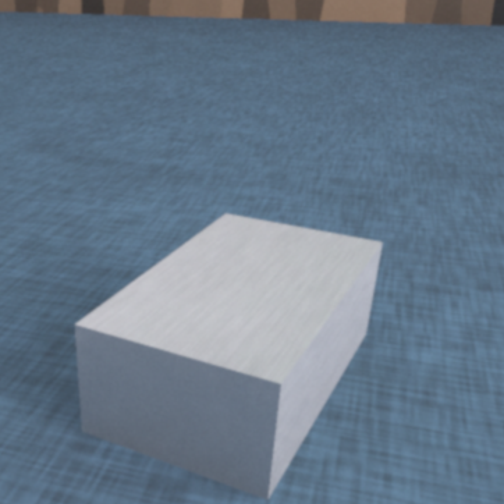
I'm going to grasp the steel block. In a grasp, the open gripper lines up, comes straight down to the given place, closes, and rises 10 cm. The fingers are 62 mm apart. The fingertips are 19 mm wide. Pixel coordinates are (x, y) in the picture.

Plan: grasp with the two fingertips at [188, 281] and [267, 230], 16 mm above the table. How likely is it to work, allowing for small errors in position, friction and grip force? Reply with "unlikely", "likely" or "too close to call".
unlikely
